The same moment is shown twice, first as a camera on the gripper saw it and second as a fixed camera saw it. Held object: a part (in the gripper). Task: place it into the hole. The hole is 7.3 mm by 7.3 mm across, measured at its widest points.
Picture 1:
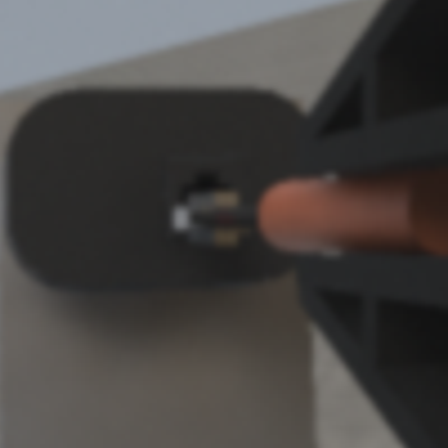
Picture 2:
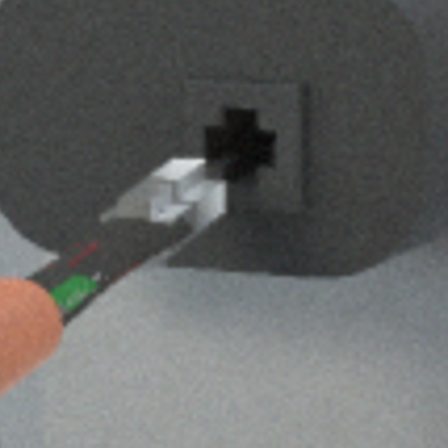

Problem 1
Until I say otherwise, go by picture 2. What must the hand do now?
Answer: Swing the part's rear end 7° toward the top of the picture and 3° away from the viewer, pivoting on its tip. Move the part 3 mm toward the top of the picture and 4 mm toward the viewer. Then slide it straight in.
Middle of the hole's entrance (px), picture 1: (206, 197)
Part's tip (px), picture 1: (197, 219)
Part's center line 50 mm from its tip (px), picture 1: (308, 215)
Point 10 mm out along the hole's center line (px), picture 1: (218, 189)
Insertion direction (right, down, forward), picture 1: [-0.14, 0.12, 0.98]
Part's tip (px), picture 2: (191, 192)
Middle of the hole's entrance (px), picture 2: (239, 148)
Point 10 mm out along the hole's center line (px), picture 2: (194, 163)
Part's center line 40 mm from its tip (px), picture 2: (36, 306)
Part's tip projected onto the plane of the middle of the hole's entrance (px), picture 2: (215, 184)
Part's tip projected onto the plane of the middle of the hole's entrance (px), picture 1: (191, 222)

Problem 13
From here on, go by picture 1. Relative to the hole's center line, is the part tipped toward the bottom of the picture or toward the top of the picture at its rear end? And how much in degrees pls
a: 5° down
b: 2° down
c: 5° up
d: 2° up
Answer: a

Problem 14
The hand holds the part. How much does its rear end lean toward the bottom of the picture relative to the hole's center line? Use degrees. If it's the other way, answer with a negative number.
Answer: 5
